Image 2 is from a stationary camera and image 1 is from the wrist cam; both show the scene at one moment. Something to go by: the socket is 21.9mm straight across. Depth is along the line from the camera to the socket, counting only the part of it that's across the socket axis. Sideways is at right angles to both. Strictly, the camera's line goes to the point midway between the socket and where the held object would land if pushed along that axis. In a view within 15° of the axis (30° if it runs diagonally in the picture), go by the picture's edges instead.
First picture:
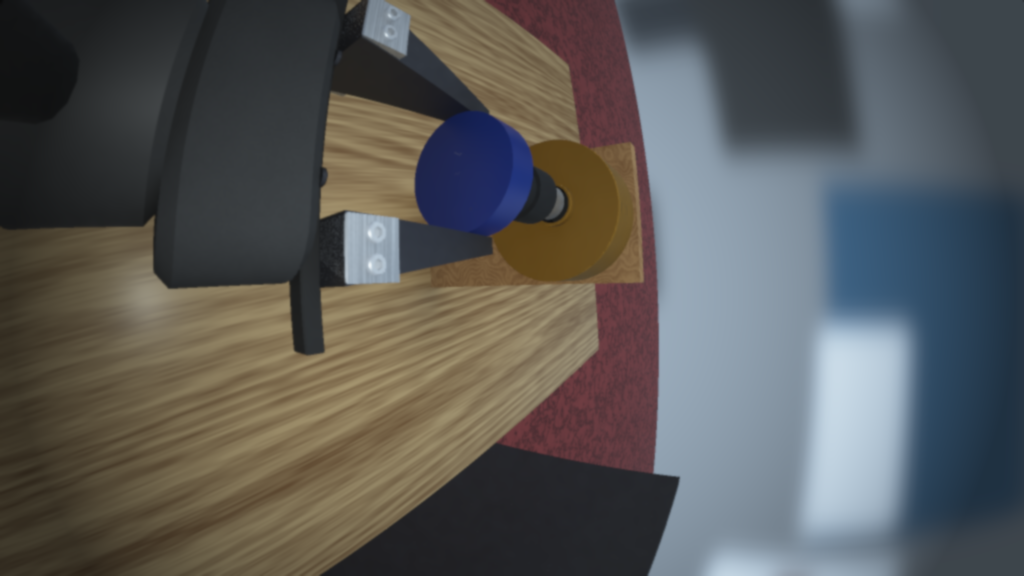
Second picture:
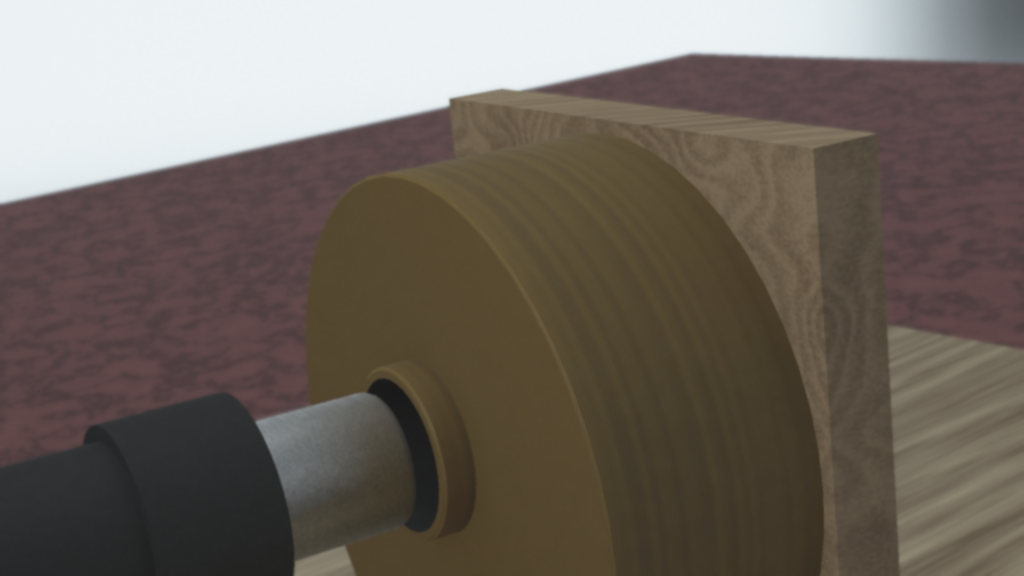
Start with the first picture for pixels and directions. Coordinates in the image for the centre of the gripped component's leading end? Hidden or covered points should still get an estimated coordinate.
(549, 202)
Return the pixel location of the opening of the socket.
(551, 204)
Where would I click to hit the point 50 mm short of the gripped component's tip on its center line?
(498, 184)
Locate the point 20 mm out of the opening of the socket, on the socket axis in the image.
(533, 197)
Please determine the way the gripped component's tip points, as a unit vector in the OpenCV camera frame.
[0.54, -0.05, 0.84]
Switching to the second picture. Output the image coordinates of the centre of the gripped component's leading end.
(383, 458)
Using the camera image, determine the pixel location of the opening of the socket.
(399, 455)
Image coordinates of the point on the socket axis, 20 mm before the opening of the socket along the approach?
(266, 495)
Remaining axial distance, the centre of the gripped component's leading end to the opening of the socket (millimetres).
2.3 mm
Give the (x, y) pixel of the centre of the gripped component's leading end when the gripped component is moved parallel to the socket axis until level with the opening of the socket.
(398, 454)
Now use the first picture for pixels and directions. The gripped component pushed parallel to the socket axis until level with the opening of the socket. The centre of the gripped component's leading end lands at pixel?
(551, 203)
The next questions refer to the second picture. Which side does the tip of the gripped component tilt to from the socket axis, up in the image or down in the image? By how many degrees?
0 degrees
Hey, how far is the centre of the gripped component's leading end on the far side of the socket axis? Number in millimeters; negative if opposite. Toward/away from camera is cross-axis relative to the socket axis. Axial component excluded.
0.3
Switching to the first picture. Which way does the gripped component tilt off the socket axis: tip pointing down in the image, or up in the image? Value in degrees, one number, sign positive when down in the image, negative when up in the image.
0
